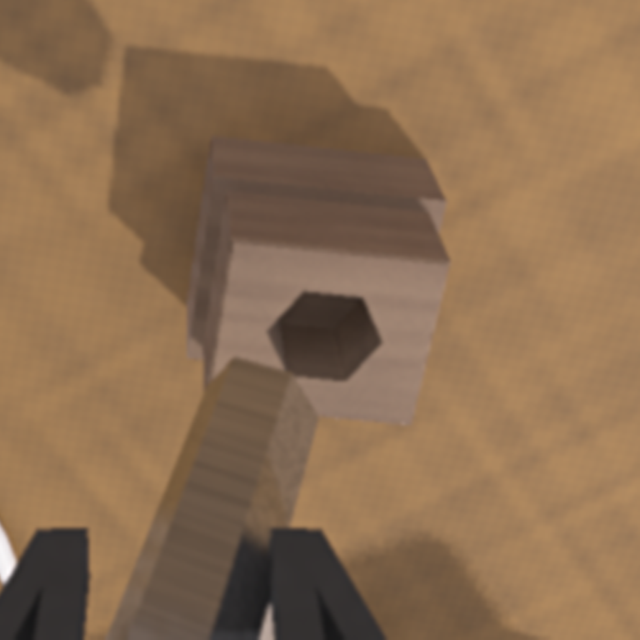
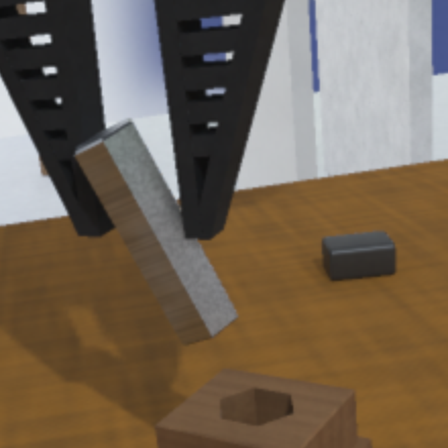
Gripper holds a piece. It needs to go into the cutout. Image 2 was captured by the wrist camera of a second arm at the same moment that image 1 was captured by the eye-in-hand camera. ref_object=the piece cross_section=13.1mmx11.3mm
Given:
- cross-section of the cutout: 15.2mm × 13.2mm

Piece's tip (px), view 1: (263, 397)
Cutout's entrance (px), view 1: (324, 337)
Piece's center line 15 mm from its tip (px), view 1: (222, 518)
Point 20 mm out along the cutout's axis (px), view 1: (351, 464)
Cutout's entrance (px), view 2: (255, 406)
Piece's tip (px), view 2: (209, 326)
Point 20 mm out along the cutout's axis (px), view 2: (247, 304)
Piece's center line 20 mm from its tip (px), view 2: (158, 234)
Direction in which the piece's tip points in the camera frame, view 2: [0.49, 0.83, 0.26]
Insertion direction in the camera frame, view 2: [0.13, 0.93, 0.34]
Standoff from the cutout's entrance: 13.7 mm
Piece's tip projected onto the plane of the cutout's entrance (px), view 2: (216, 393)
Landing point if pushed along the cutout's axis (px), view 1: (254, 316)

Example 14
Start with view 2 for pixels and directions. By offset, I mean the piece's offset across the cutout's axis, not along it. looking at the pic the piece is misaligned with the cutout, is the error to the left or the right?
to the left

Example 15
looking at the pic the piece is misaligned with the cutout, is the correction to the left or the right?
to the right

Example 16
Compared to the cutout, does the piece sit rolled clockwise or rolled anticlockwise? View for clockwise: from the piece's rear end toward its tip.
Anticlockwise

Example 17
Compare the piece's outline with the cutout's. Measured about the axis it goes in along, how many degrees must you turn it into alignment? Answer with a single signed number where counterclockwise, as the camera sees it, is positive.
-6.9 degrees

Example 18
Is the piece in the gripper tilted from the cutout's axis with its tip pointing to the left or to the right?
Right

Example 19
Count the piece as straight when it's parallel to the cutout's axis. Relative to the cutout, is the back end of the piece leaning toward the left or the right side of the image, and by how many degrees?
Toward the left side, 21.9 degrees

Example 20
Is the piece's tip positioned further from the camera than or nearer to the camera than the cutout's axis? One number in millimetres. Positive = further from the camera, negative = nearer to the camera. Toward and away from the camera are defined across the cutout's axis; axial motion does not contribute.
6.6

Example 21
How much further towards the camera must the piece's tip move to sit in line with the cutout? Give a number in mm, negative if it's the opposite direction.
6.6

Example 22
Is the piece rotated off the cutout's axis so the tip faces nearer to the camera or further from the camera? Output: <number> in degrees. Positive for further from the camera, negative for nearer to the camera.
-0.6
